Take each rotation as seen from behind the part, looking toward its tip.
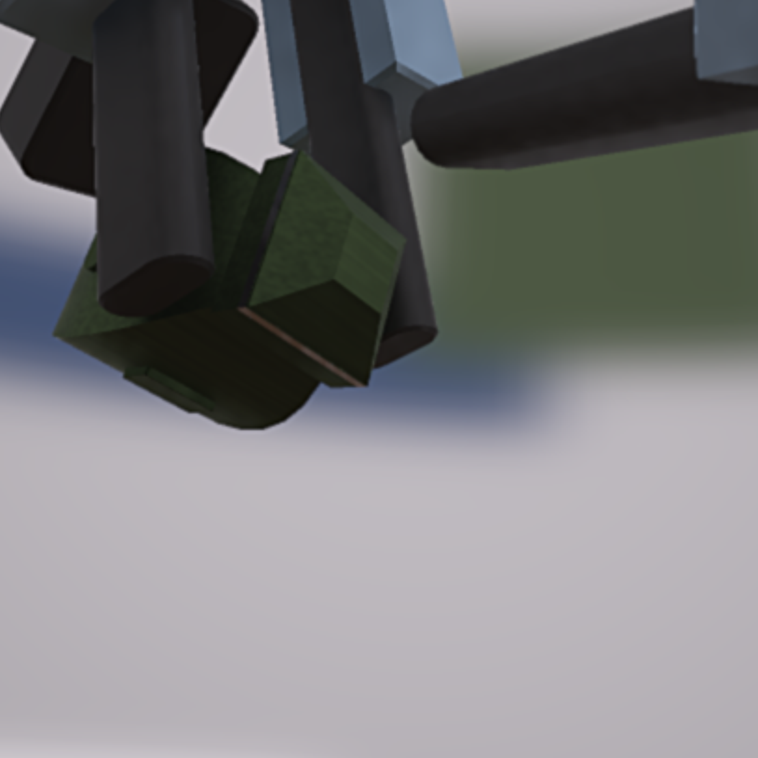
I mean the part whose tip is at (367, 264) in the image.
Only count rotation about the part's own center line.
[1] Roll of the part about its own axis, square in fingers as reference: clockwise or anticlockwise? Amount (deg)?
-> 15° anticlockwise

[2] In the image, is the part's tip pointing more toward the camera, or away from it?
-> Toward

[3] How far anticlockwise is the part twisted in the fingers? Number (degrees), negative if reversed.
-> 15
